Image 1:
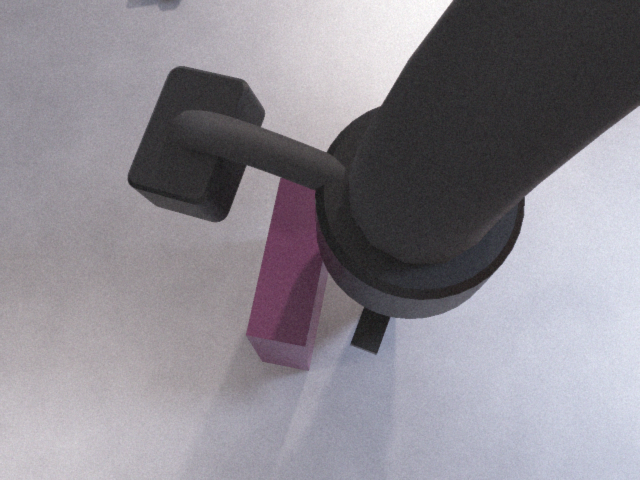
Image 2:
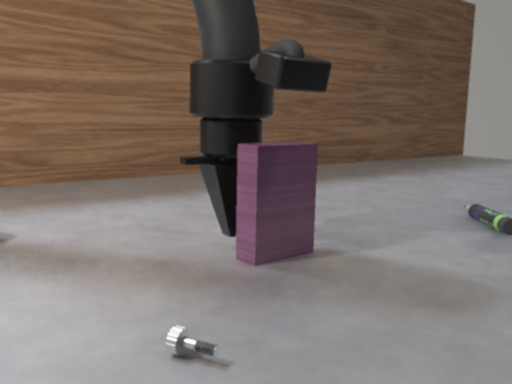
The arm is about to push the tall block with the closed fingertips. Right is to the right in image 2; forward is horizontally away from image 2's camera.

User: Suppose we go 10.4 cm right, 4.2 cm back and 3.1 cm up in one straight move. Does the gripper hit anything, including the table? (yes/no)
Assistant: yes
